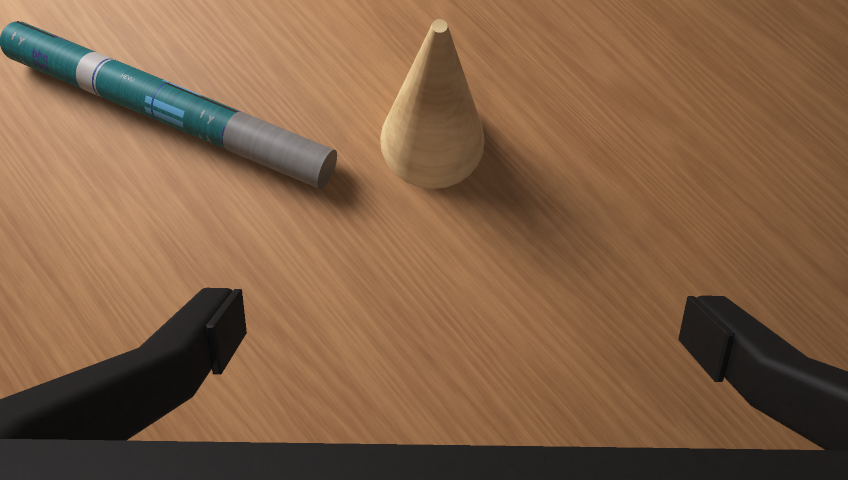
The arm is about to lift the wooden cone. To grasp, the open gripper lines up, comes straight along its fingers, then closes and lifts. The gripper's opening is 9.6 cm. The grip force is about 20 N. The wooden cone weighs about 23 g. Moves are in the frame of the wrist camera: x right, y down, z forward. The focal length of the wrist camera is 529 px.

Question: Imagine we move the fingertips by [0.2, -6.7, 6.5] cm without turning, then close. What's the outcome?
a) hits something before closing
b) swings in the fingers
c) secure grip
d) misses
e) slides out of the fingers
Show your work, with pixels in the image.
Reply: Open fingertips: [313, 89] and [593, 95]
Their height above the table: 3.6 cm
Way in: clear.
The fingers overlap it by 2.0 cm from their tips.
Width at the pads: 2.3 cm
Once gripped, the pads press on it about 20° from head-on.
Weight: about 23 g
Center of mass: [434, 116]
The pads can hold that.
Answer: c

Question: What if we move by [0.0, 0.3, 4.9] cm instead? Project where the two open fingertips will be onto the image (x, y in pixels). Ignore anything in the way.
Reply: [298, 299] and [605, 303]

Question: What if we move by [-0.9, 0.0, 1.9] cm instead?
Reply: [235, 300] and [609, 306]
